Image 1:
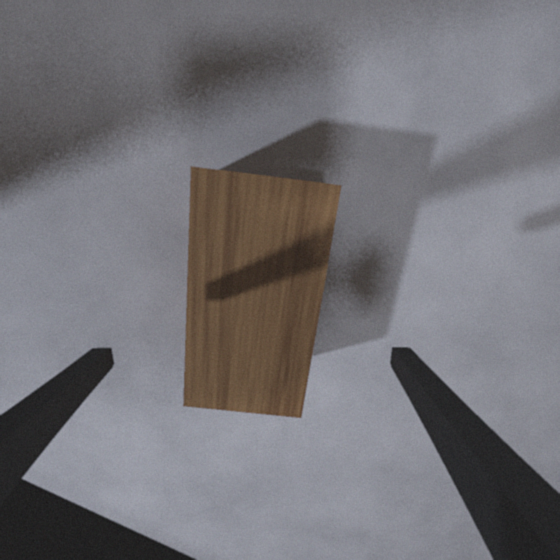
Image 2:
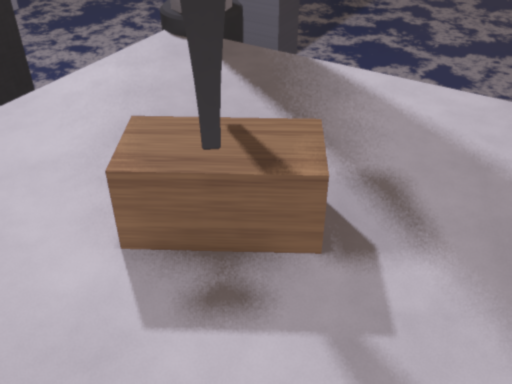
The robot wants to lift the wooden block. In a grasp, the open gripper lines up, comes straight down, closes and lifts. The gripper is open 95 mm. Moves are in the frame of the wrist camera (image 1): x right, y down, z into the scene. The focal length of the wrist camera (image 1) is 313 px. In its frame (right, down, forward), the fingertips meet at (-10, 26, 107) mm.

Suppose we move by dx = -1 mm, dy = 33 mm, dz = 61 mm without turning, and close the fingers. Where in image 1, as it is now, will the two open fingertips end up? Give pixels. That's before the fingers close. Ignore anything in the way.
(172, 389) and (349, 388)

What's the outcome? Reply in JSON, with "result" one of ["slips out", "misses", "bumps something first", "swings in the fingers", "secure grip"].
{"result": "slips out"}
